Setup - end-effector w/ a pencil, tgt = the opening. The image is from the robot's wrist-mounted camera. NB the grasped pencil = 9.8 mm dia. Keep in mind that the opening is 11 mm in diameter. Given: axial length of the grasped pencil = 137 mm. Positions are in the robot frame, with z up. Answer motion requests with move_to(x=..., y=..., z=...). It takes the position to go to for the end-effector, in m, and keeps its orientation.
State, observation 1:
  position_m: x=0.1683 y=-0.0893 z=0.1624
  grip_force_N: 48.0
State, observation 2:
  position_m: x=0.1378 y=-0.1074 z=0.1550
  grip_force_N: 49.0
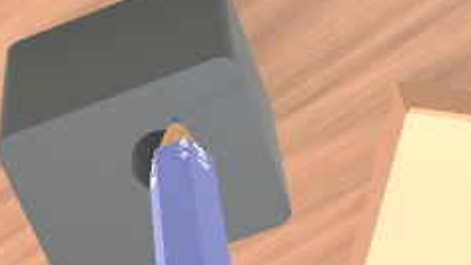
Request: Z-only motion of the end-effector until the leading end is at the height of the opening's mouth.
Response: move_to(x=0.1378, y=-0.1074, z=0.1537)

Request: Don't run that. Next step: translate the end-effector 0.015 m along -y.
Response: move_to(x=0.1378, y=-0.1224, z=0.1550)
